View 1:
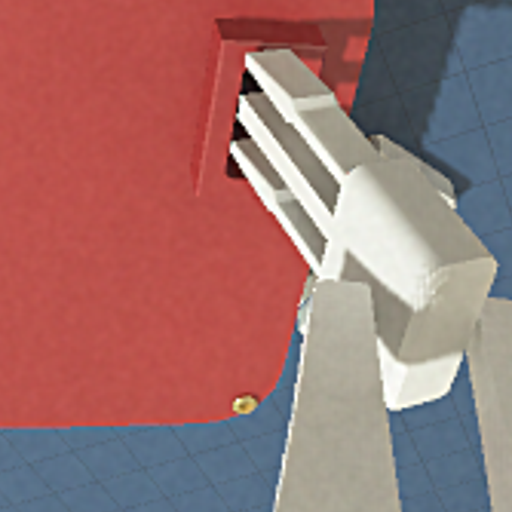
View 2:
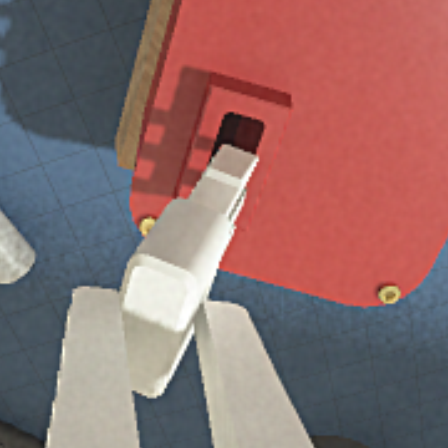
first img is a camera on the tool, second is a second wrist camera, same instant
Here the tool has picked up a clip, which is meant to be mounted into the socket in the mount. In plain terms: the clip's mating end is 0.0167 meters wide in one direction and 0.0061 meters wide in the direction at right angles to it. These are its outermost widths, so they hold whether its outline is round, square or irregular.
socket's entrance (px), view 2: (230, 162)
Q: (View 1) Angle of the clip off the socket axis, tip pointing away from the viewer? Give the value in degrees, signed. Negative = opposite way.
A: -7
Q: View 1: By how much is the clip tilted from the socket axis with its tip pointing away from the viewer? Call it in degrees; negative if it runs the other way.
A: -7
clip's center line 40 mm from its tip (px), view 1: (422, 315)
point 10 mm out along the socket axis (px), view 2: (230, 193)
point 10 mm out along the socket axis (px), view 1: (274, 169)
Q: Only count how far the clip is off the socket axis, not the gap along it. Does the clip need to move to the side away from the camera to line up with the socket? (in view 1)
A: Yes
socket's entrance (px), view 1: (259, 125)
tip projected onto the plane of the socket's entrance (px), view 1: (257, 96)
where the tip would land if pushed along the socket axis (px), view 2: (228, 185)
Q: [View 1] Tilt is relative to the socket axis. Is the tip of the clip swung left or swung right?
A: It's swung left.
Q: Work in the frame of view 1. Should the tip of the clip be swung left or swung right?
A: It should be swung right.
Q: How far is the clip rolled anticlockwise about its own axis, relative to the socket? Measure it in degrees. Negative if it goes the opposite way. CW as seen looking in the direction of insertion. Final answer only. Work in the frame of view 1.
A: 2
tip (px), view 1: (259, 101)
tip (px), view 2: (228, 189)
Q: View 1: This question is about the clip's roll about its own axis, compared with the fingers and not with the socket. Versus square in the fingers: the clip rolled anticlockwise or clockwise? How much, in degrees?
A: clockwise, 1 degree
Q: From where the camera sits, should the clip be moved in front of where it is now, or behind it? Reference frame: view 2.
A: in front
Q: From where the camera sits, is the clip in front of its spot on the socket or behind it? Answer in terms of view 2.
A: behind
